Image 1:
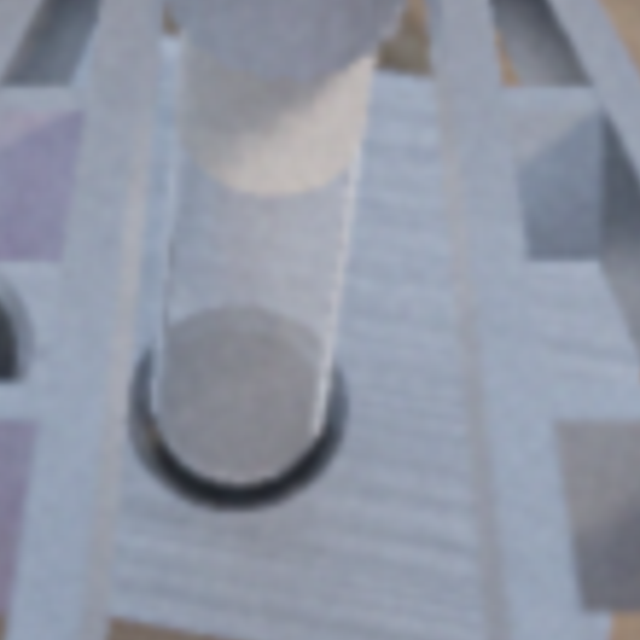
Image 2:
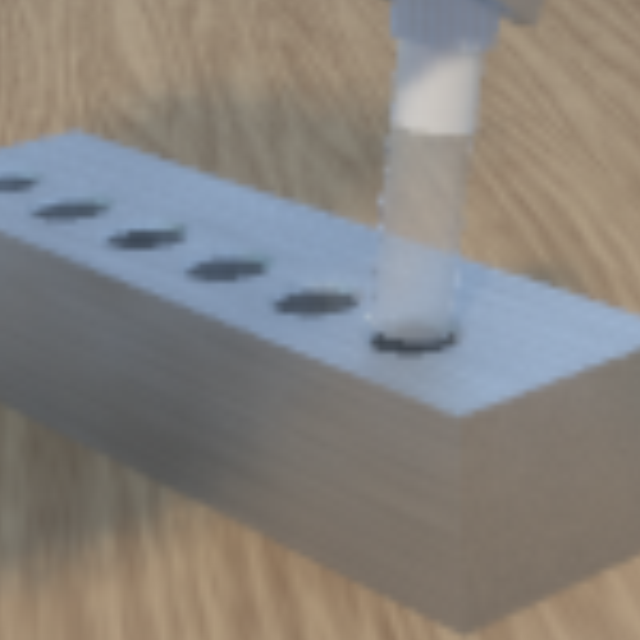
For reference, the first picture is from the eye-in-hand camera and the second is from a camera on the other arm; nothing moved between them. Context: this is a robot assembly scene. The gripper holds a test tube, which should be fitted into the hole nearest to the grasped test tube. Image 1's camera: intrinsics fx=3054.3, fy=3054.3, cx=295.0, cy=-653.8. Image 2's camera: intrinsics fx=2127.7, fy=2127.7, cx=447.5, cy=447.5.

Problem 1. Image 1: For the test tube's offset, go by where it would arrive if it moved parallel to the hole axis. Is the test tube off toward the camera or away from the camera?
toward the camera
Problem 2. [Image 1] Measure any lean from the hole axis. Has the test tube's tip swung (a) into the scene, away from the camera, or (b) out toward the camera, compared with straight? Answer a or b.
b
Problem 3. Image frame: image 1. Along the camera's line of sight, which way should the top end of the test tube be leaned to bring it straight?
Toward the camera
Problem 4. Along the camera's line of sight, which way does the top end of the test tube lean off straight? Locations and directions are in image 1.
Away from the camera
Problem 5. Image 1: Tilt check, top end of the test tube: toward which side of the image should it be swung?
Left
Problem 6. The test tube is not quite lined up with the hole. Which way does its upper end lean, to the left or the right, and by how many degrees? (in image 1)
To the right, 5°
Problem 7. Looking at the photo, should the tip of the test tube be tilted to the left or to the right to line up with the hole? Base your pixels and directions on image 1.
To the right.
